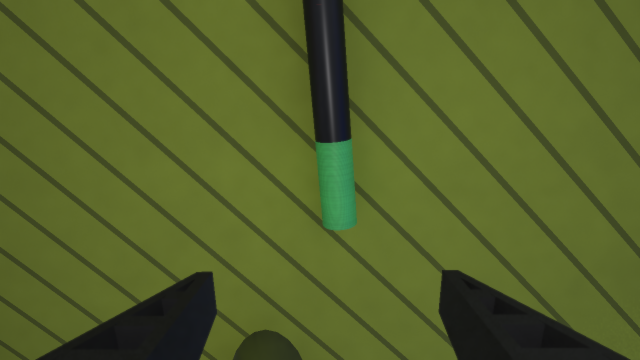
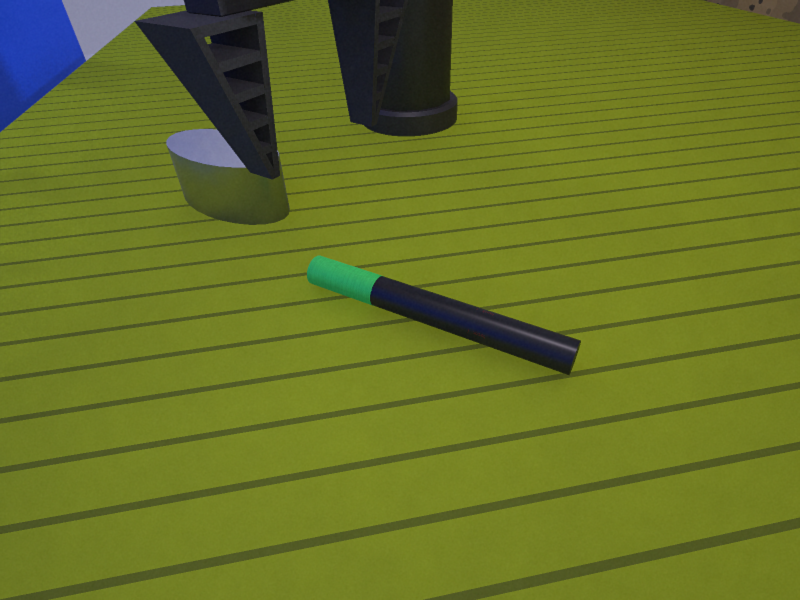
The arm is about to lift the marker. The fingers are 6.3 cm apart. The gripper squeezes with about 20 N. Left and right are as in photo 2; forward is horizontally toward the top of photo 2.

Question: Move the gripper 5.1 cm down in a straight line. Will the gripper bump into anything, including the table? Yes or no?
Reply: No
